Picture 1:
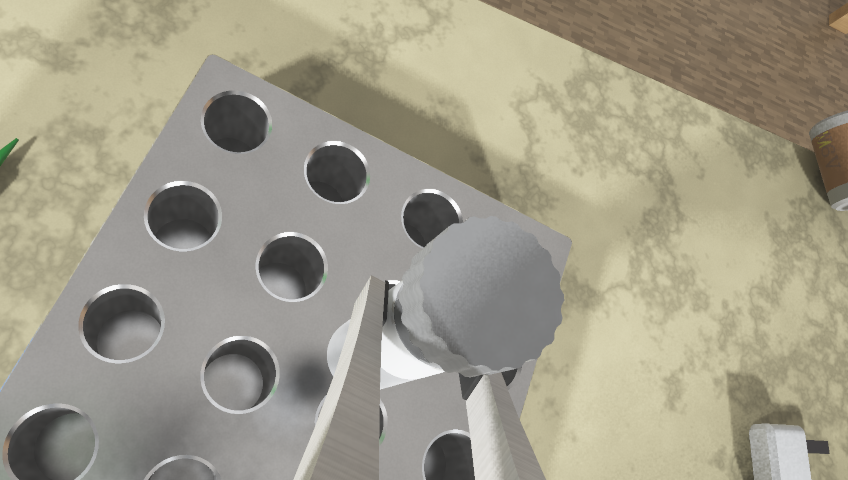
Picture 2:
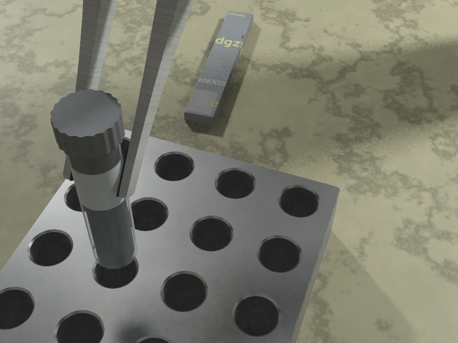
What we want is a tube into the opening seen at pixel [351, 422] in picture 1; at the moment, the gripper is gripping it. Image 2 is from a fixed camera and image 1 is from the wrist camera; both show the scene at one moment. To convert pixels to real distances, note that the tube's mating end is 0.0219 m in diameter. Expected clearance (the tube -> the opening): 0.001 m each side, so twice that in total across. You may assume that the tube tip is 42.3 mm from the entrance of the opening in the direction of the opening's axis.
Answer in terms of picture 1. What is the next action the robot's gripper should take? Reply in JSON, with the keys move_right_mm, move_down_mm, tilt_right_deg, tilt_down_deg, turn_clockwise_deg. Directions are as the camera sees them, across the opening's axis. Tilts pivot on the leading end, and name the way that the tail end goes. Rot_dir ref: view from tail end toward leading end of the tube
{"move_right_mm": 7.2, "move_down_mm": 17.8, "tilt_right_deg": 0, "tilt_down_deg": 0, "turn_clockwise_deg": 0}
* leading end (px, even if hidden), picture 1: (362, 355)
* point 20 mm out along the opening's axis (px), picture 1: (365, 420)
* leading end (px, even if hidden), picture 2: (116, 251)
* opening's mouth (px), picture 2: (115, 268)
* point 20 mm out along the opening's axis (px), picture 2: (110, 248)
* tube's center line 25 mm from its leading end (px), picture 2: (109, 221)
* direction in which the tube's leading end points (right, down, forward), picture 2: [-0.01, 0.67, 0.74]
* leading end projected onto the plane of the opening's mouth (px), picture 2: (125, 295)
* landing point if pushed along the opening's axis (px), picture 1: (333, 369)
